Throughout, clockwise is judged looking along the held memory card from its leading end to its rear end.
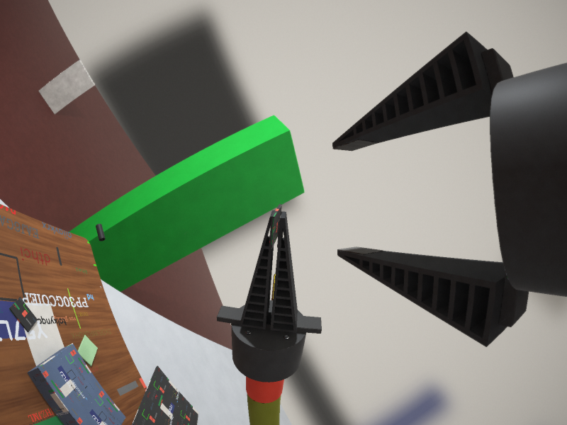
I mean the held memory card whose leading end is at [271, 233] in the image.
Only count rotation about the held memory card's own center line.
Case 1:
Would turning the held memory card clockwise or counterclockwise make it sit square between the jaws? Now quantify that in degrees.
0°
